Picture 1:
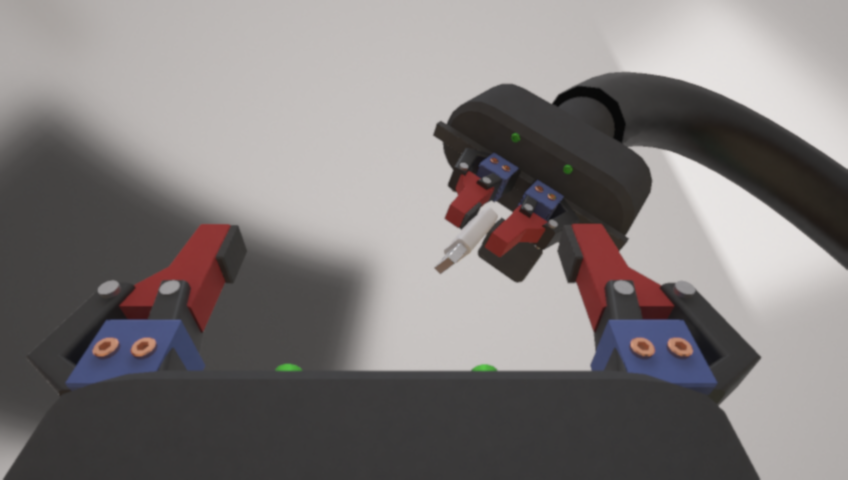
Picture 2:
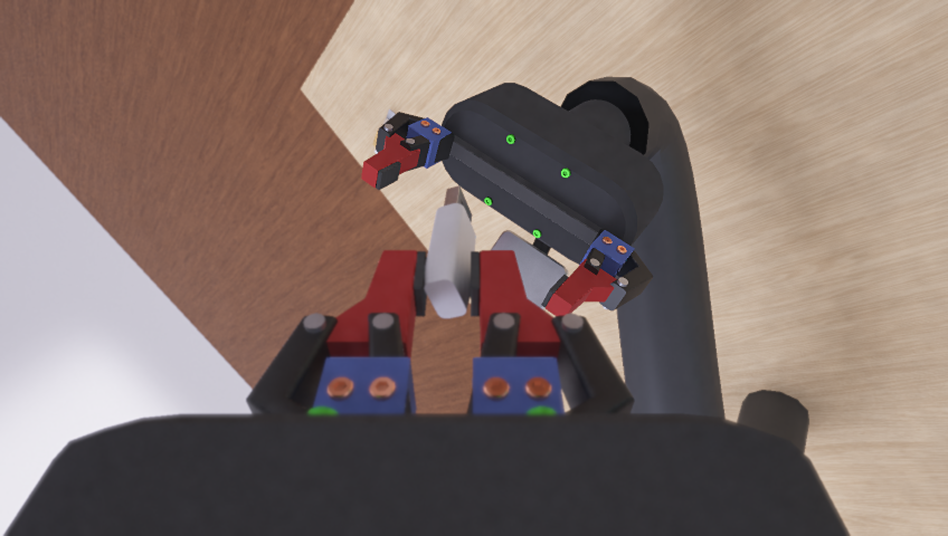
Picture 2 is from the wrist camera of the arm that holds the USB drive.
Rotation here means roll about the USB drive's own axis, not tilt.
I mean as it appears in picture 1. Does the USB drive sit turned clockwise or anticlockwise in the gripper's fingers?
clockwise
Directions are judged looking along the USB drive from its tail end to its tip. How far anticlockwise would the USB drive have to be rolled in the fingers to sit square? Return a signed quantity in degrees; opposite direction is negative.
-19
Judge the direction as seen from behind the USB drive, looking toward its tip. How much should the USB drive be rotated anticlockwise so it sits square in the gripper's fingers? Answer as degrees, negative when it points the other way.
-19
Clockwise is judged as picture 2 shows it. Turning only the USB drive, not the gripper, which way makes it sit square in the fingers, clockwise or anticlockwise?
clockwise
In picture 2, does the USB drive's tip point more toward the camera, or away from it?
away
